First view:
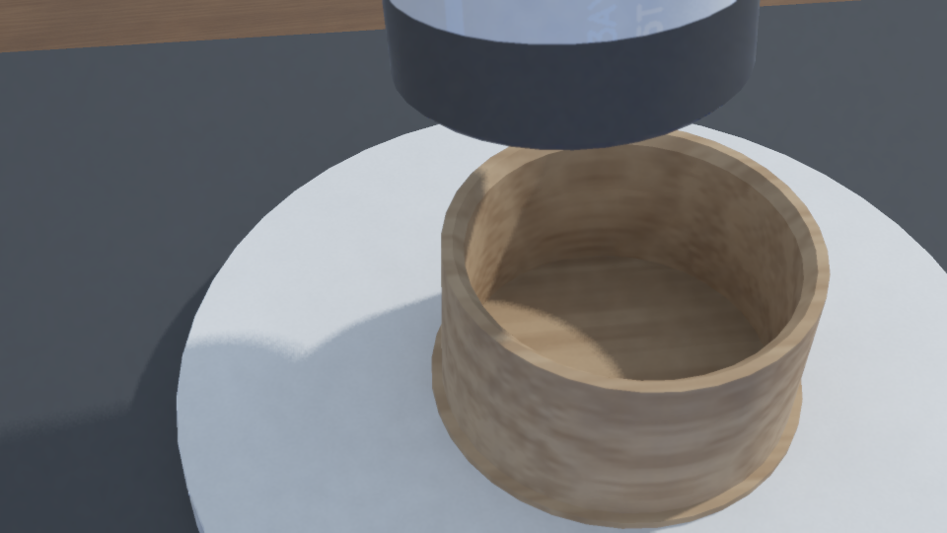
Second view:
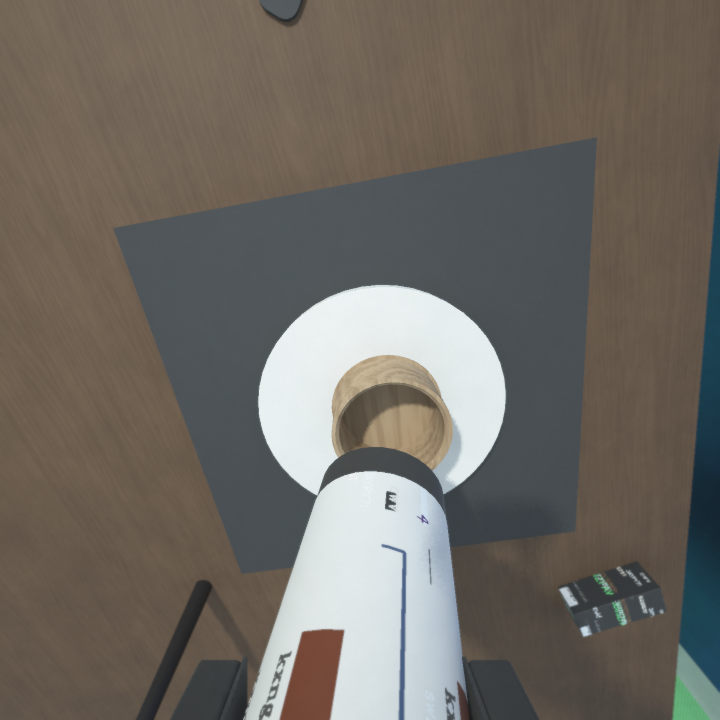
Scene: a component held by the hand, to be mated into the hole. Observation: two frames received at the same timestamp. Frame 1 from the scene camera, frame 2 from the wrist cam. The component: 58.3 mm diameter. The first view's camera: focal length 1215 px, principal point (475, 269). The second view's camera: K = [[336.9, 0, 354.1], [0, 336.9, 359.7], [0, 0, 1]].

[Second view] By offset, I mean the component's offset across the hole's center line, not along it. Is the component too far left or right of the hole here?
left

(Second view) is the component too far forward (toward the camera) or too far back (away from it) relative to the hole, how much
too far back, 12 mm

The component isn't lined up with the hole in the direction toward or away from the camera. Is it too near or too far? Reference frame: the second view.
Too far

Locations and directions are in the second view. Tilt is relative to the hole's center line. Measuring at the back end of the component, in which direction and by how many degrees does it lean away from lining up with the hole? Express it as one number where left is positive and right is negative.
+9.4°

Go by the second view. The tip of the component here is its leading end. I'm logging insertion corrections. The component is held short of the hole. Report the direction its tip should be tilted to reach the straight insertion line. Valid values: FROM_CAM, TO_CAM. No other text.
FROM_CAM

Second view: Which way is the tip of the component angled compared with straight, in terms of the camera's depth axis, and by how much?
Toward the camera, 3.6°

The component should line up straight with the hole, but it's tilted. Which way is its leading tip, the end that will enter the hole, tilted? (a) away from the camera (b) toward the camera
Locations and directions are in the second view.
b
